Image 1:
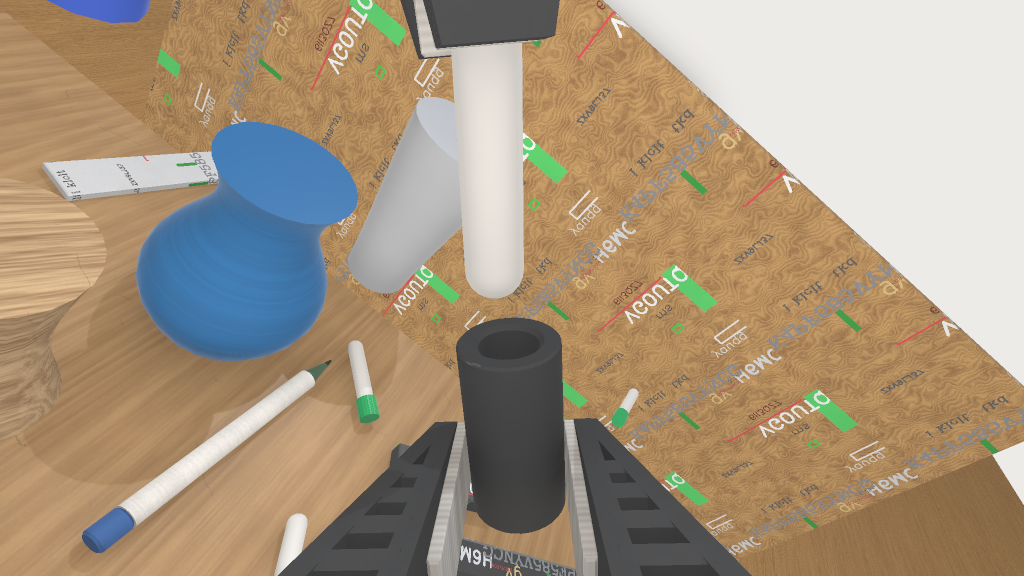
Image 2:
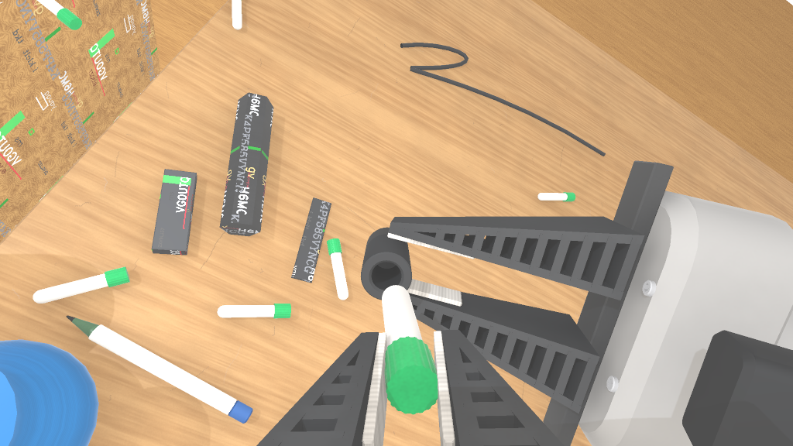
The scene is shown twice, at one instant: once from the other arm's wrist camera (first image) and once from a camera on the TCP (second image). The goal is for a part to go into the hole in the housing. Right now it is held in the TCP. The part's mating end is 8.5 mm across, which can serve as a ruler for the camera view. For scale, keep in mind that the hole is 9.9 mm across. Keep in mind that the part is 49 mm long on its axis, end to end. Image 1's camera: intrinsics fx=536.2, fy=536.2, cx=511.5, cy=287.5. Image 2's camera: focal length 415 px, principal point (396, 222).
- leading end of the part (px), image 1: (495, 294)
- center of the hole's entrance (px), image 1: (508, 340)
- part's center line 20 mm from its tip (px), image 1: (490, 158)
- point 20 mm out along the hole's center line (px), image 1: (499, 219)
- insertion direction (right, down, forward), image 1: [0.06, 0.91, 0.40]
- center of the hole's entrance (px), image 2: (386, 277)
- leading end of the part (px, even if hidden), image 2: (394, 294)
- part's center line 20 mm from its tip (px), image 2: (400, 323)
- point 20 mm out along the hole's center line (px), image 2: (385, 302)
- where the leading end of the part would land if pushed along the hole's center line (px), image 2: (394, 282)
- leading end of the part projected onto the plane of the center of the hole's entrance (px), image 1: (499, 350)
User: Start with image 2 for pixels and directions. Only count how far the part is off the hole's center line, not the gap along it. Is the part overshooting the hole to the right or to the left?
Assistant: right
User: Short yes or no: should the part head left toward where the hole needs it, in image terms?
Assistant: Yes
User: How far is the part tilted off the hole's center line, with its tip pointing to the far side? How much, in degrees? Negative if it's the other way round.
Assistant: 1.7
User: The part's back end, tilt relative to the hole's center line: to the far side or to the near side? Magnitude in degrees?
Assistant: near side, 1.7°
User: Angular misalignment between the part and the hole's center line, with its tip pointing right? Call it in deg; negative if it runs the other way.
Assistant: -3.7
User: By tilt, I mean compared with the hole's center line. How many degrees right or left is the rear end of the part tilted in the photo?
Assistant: 3.7° right.
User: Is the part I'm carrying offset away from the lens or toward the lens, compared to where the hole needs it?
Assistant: It's offset away from the lens.
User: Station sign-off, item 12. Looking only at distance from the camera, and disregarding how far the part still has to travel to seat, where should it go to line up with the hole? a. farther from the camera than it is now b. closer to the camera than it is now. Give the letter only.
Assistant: b
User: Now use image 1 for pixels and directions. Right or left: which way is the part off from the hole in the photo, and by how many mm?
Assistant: Left, 1.5 mm
